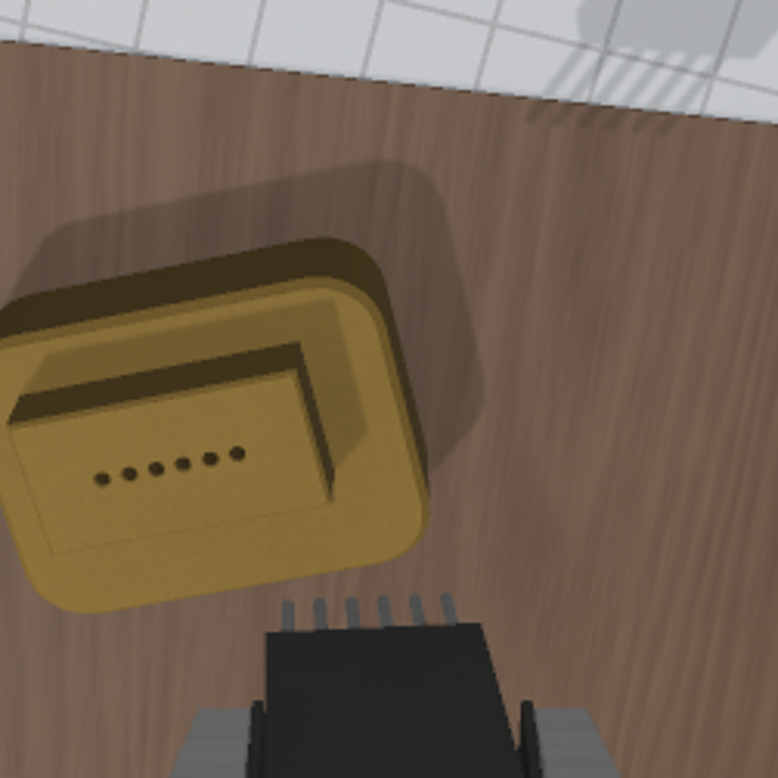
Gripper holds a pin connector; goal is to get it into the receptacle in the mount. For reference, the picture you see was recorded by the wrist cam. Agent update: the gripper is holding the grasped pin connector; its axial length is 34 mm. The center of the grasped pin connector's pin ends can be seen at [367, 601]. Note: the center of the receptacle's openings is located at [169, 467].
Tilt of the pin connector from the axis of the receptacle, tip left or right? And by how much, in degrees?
3° left

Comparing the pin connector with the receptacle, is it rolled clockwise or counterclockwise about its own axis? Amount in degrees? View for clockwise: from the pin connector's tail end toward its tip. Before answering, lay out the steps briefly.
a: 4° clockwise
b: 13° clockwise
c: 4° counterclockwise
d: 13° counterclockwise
Across its tip, its midline runs from [283, 605] to [450, 597]
Matched to the receptacle, that would run from [285, 622] to [448, 580]
So it's rolled about 13° clockwise
Answer: b

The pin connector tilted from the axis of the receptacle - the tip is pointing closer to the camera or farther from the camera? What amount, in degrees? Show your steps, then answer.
If it were straight, the pin connector would be seen about 39° from end-on
It's seen about 29° from end-on
Its tail end leans 39 - 29 = 10° closer to the camera, so its tip points farther from the camera
Answer: 10° farther
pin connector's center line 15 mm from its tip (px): [382, 713]
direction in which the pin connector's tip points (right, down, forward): [-0.06, -0.12, 0.99]
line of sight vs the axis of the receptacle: 35°
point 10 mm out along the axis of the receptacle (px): [152, 537]
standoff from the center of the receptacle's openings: 15.8 mm
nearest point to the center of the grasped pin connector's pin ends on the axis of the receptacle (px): [140, 584]
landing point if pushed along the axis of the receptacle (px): [369, 482]
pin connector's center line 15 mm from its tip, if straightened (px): [364, 748]
